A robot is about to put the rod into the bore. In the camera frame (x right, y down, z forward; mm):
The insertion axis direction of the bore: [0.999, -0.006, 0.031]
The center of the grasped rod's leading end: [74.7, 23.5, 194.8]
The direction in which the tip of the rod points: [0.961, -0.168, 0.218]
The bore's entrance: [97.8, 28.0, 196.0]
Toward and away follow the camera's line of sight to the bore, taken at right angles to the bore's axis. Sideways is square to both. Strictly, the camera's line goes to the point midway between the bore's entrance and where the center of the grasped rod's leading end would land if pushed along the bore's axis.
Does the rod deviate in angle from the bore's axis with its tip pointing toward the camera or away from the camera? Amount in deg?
10 degrees away
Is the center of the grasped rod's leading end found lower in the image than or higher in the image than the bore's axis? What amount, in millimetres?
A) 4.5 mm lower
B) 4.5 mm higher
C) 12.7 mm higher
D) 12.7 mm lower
B
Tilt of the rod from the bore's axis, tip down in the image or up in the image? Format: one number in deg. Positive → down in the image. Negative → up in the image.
-11
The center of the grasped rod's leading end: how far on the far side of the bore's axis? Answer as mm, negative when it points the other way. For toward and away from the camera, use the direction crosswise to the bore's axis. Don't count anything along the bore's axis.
-1.0
